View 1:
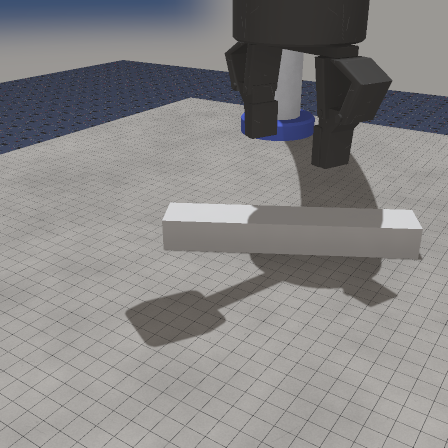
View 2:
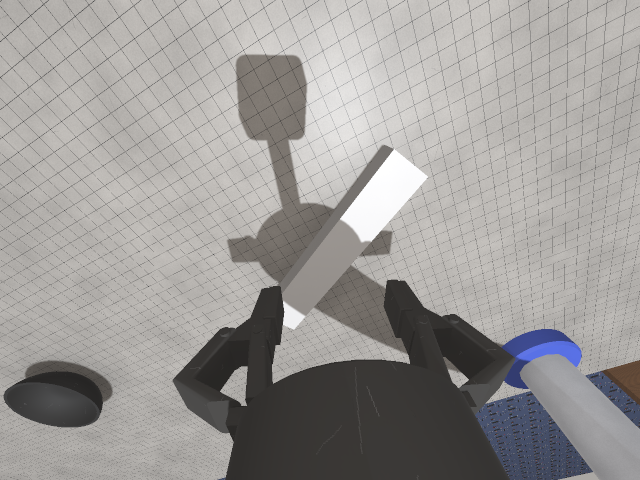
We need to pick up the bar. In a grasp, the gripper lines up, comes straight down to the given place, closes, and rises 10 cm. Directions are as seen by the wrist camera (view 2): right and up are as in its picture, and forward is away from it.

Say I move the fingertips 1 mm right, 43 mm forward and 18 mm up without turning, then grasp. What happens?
The fingers miss it, and close on air.
